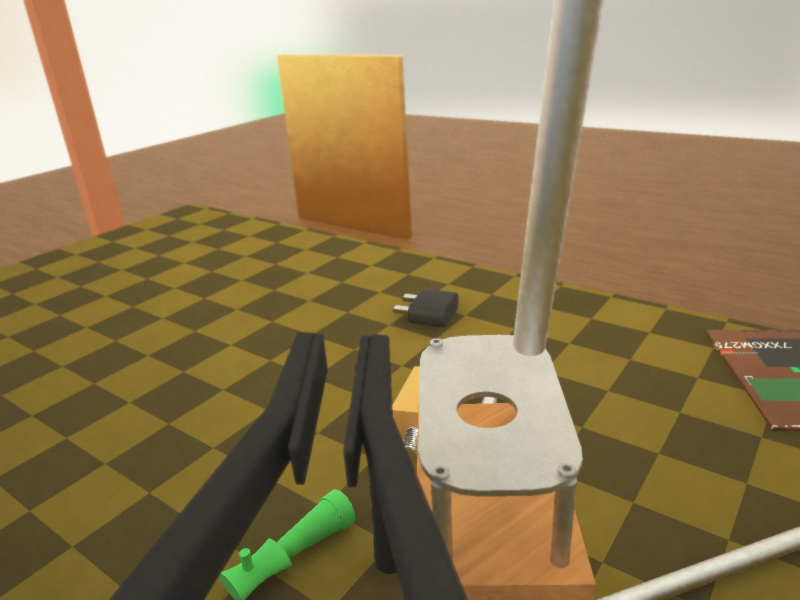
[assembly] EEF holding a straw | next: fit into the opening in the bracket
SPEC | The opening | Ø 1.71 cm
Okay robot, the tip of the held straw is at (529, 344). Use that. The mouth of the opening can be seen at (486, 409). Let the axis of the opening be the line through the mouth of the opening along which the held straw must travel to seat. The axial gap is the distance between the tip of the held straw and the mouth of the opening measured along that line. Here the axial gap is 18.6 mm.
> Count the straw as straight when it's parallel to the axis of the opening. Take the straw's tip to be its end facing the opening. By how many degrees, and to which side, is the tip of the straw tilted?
3.7° to the left
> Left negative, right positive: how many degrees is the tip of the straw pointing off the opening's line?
-3.7°
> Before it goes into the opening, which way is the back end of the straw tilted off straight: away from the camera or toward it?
The back end is tilted 13.6° toward the camera.
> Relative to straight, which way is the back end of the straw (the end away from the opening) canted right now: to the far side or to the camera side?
Camera side
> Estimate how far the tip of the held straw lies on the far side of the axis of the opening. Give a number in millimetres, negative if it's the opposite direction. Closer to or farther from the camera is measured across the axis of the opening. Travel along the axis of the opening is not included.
5
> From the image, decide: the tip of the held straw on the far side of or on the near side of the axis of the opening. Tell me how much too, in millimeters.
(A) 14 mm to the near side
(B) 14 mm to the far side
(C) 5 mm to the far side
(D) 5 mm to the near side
C
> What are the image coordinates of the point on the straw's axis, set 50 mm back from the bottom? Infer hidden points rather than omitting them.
(552, 183)
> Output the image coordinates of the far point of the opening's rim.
(487, 391)
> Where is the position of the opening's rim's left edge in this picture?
(456, 407)
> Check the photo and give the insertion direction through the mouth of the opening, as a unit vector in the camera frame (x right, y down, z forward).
[0.06, 0.89, 0.44]
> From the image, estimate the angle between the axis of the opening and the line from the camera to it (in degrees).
53.7°
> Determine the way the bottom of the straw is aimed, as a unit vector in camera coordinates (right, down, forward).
[0.03, 0.76, 0.65]
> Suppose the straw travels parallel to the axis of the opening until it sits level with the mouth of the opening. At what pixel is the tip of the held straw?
(526, 400)
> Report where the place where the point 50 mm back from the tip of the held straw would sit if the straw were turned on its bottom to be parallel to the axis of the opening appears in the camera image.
(536, 163)
